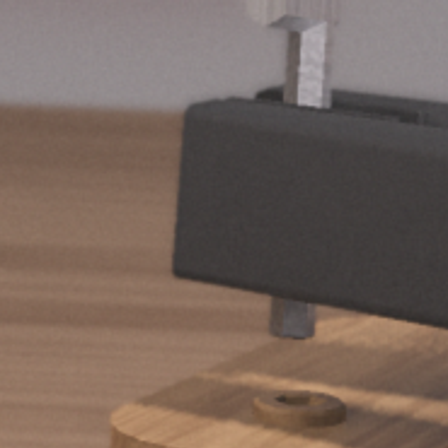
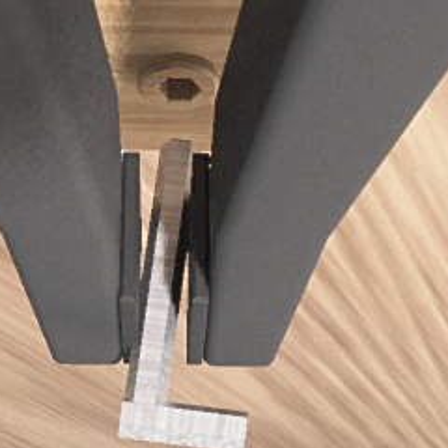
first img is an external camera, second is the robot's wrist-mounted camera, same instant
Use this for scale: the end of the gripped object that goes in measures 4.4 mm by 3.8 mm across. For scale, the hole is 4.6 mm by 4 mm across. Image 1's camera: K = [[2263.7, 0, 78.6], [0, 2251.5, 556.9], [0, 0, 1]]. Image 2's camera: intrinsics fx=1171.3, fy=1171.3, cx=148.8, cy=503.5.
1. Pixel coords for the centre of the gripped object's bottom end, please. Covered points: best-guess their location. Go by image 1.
(291, 337)
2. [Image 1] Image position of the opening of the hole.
(300, 400)
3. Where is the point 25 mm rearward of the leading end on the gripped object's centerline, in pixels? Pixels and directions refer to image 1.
(308, 67)
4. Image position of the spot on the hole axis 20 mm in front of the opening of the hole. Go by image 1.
(314, 190)
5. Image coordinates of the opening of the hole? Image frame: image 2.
(178, 90)
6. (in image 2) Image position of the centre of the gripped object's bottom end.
(181, 146)
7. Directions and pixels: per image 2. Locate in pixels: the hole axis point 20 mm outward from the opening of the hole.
(176, 263)
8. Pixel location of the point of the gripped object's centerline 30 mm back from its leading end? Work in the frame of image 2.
(142, 417)
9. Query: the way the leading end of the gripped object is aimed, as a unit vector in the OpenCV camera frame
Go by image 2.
[0.14, -0.98, 0.17]
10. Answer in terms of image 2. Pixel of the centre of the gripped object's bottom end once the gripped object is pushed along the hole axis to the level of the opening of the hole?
(181, 96)
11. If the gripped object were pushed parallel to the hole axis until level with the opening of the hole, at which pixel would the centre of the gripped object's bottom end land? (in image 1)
(287, 399)
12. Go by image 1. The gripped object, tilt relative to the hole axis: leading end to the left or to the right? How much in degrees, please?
0 deg
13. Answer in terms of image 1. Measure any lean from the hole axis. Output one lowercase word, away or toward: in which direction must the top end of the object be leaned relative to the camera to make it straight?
toward
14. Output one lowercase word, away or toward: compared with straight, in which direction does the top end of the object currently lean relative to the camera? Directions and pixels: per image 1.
away
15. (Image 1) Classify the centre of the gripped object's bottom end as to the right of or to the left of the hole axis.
Left
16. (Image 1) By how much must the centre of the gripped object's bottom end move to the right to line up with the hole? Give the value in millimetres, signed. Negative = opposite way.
1.2
